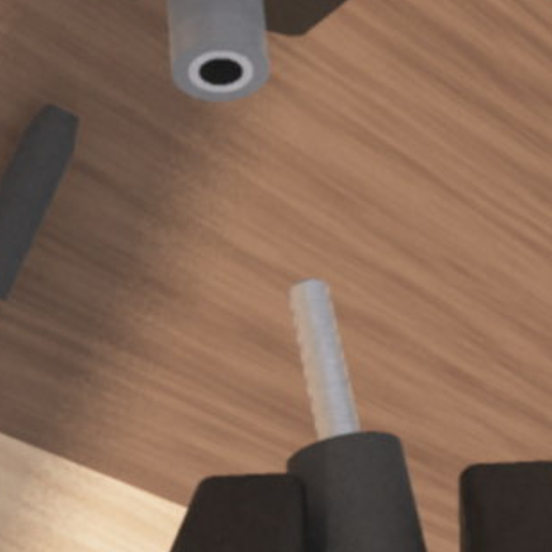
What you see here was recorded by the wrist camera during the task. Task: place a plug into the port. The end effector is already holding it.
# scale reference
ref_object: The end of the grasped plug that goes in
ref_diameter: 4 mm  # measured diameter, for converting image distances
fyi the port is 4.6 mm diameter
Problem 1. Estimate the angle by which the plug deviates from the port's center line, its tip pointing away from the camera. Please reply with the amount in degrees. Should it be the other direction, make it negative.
1

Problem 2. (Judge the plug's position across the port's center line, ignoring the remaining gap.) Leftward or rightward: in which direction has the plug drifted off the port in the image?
Rightward

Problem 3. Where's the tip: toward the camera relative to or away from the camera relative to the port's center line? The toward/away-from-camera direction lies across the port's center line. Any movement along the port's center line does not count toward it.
Away

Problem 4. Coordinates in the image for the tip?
(307,285)

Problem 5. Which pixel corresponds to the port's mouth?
(220,71)

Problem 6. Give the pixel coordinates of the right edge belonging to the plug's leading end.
(321,282)

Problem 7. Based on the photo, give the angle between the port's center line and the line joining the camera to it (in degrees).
52°

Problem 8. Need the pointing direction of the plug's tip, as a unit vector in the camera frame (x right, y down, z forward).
[-0.22, -0.89, 0.39]

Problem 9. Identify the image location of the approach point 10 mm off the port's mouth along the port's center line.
(227,154)

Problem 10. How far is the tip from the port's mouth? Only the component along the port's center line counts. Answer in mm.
23.3 mm

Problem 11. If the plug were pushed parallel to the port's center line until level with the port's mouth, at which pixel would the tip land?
(286,88)

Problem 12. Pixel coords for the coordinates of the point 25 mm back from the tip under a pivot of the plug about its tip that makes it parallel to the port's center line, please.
(332,532)
